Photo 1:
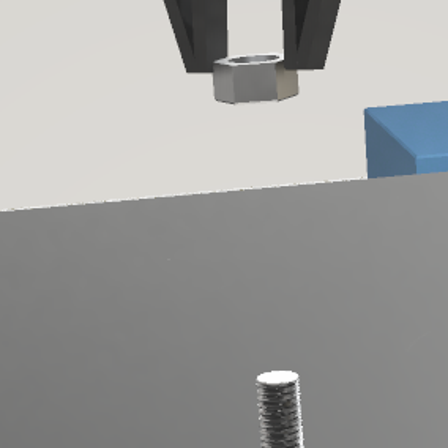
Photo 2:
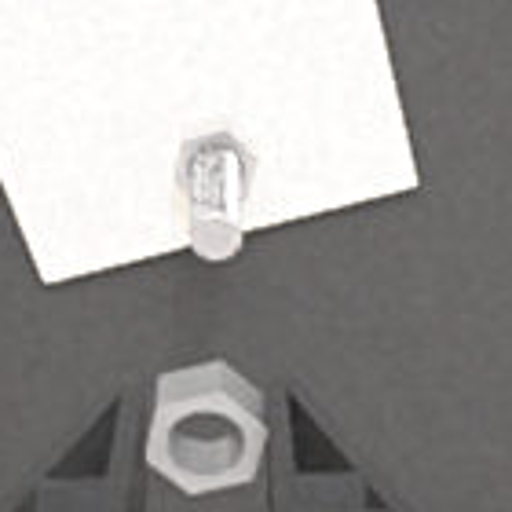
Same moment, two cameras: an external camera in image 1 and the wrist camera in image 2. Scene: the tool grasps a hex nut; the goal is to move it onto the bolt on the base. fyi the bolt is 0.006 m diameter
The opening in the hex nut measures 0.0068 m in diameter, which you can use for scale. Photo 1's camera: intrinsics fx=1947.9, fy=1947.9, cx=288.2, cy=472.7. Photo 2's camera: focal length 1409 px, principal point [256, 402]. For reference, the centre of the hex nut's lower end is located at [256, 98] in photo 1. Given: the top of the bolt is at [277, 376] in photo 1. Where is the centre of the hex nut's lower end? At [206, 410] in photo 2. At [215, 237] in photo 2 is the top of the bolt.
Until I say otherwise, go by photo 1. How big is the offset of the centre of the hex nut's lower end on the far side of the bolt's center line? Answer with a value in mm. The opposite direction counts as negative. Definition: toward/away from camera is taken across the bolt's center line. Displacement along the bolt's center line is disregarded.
2.3
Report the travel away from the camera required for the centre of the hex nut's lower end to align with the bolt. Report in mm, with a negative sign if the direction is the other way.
-2.3
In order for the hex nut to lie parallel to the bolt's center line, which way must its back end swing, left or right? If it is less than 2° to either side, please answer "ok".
ok
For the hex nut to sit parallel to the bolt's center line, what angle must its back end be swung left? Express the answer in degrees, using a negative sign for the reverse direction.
0
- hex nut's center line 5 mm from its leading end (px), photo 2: [205, 443]
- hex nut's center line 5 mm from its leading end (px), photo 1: [253, 59]
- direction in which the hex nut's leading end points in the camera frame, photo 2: [-0.02, -0.56, 0.83]
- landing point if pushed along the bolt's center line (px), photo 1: [276, 372]
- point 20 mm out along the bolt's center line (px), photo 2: [214, 330]
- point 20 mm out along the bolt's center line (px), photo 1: [266, 232]
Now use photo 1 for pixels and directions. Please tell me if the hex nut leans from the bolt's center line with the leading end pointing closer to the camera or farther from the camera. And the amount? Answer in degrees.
0°
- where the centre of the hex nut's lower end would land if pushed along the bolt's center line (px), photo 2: [208, 220]
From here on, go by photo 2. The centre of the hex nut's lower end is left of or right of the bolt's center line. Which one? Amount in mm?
left, 0.8 mm
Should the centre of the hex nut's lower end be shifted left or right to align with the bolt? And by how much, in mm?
right, 0.8 mm
